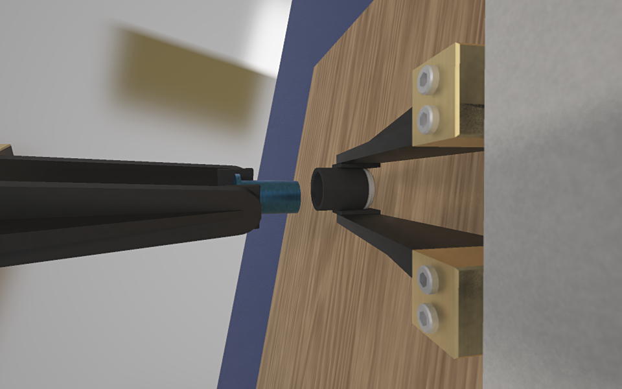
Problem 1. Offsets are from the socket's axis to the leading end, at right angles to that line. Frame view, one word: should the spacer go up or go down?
up
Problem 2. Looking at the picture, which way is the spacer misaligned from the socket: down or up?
Down
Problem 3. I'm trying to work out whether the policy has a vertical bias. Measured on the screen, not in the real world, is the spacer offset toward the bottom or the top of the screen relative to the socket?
Bottom
